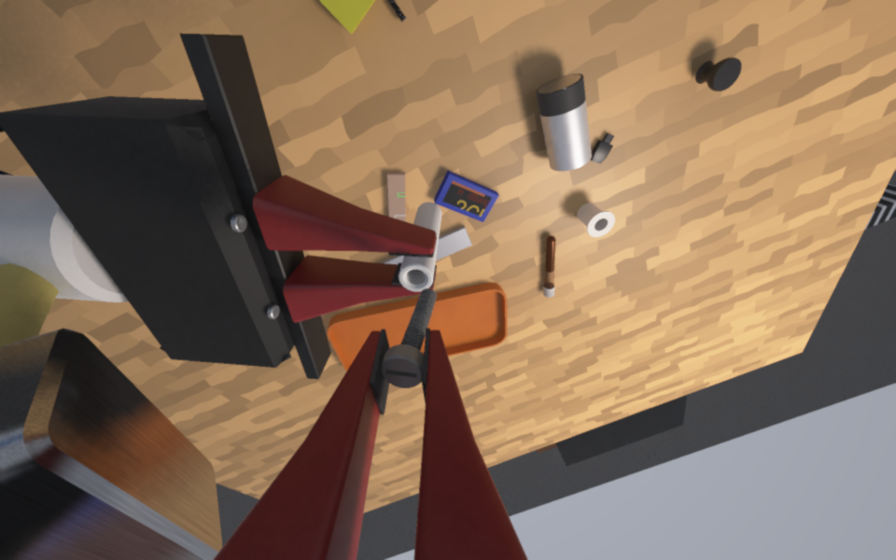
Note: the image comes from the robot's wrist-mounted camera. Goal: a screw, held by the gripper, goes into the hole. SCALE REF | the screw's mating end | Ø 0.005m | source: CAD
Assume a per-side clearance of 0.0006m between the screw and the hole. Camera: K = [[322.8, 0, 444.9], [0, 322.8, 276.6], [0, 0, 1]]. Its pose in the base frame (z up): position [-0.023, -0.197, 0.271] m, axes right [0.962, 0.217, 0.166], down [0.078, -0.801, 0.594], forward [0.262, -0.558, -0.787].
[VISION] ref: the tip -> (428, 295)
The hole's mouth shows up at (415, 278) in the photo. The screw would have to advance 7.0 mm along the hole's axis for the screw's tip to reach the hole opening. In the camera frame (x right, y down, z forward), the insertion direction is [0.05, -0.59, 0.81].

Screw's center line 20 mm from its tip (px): (413, 337)
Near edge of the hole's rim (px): (416, 271)
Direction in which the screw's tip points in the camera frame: [0.14, -0.47, 0.87]
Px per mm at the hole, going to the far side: 2.5
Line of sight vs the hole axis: 37 deg
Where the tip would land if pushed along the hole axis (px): (430, 280)
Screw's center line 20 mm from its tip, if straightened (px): (421, 346)
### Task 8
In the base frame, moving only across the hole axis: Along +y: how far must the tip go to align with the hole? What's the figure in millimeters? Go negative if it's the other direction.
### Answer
-0.5
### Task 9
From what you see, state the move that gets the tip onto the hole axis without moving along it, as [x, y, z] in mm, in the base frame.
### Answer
[-4.7, -0.5, -1.0]
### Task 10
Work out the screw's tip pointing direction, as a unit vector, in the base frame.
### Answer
[0.32, -0.08, -0.94]
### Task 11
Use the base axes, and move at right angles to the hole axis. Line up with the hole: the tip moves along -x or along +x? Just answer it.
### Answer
-x
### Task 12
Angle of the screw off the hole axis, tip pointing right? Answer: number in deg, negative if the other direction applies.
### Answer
6
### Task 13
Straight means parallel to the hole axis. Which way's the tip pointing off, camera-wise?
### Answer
Away from the camera.
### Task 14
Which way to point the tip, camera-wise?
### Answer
Toward the camera.
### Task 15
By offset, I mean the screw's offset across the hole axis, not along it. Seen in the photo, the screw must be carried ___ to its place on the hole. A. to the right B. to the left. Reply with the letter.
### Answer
B
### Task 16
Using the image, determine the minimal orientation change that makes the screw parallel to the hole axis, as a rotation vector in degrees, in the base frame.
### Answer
[6, 7, 2]
